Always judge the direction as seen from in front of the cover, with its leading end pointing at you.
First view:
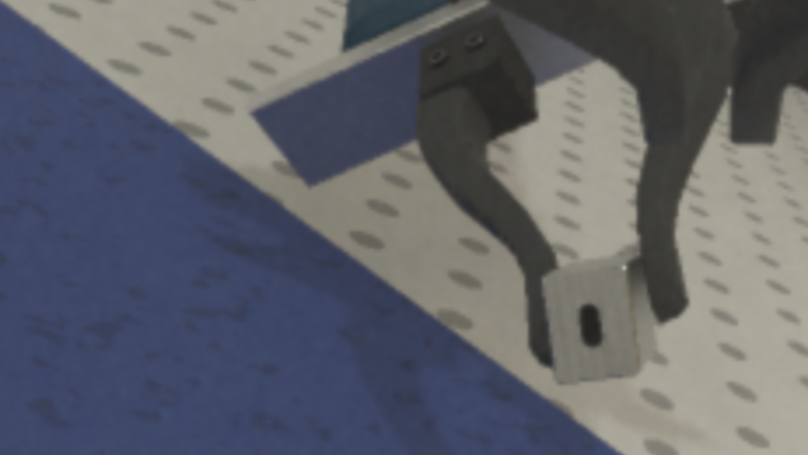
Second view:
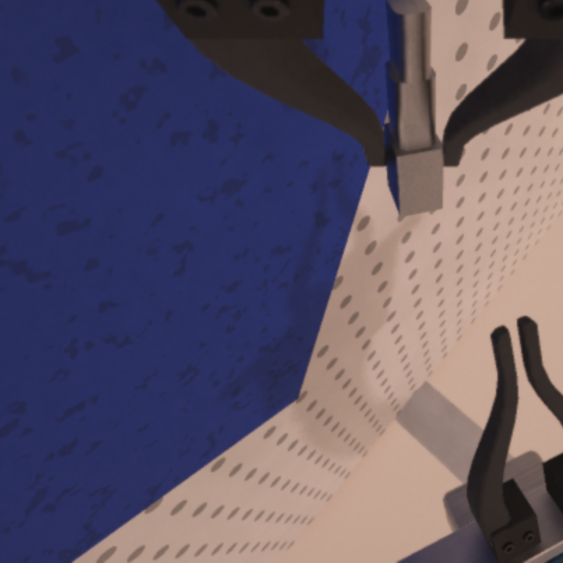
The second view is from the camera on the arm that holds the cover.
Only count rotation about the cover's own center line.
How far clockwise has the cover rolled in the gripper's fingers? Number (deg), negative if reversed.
15

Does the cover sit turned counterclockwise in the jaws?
no
